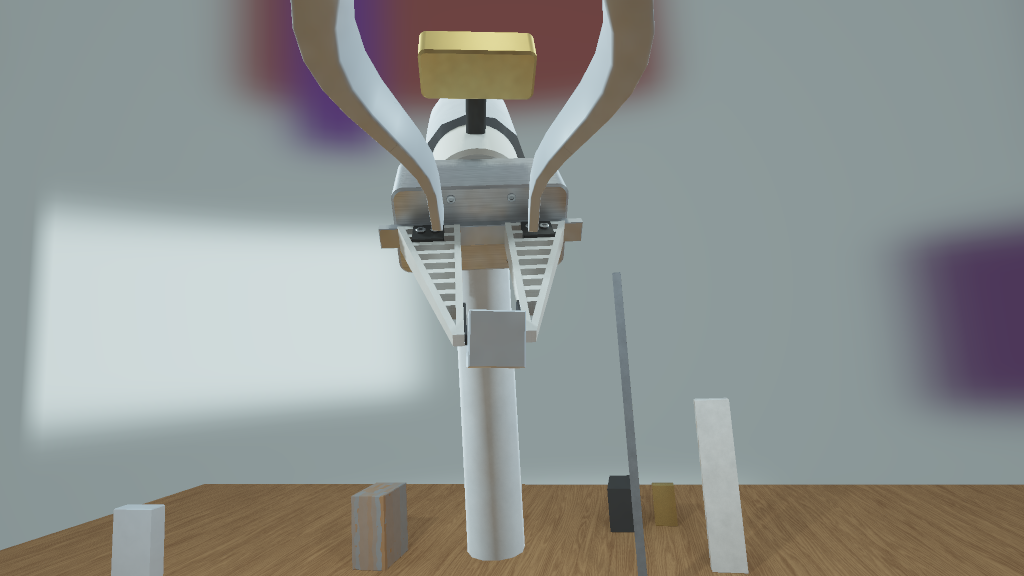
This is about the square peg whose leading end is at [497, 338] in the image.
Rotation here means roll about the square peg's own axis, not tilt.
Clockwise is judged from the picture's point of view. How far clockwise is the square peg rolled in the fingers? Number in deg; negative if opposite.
4.1
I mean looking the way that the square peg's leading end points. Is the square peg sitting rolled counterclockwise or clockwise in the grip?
counterclockwise
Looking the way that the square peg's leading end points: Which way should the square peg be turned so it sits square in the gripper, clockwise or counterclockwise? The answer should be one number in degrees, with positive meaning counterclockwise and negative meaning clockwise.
-4.1
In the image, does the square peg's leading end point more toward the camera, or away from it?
toward
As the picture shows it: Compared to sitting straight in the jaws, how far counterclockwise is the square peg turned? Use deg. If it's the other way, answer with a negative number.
-4.1
